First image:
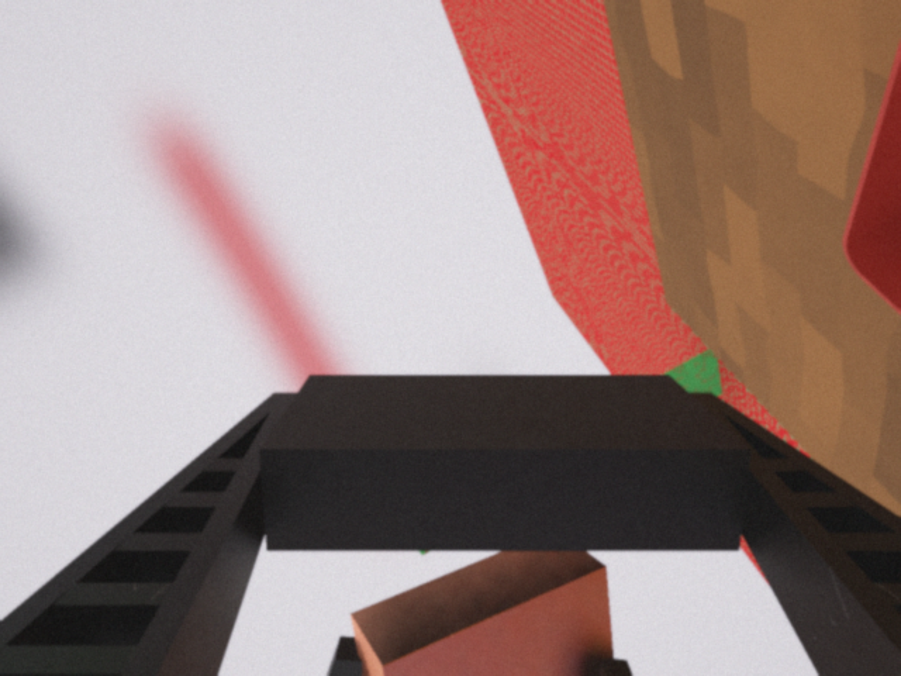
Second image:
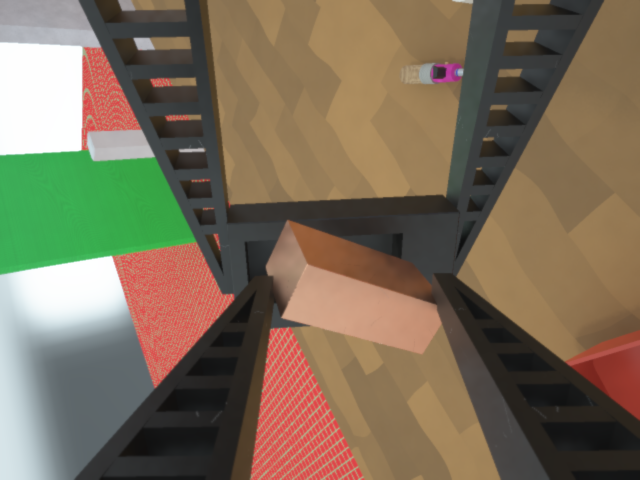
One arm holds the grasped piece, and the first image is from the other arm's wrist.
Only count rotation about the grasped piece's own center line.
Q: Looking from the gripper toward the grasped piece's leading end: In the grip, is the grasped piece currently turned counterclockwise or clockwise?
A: Clockwise

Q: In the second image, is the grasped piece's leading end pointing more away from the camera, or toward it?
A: Away

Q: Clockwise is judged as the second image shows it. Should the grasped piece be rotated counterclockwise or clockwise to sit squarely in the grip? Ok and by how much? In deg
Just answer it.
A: Counterclockwise, 26.5°
